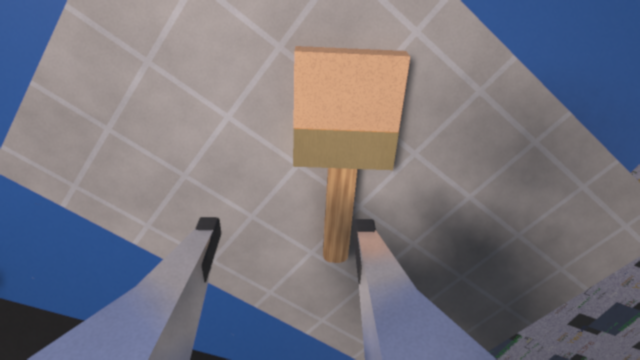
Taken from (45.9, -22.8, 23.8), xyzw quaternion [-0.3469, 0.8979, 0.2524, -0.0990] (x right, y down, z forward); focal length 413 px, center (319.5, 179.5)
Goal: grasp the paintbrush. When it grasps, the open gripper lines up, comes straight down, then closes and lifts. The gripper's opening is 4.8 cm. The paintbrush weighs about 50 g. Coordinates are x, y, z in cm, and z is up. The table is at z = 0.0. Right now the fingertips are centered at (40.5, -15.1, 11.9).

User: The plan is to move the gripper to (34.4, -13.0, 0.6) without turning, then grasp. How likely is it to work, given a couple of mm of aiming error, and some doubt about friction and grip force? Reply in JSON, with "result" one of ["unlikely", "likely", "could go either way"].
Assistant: {"result": "likely"}
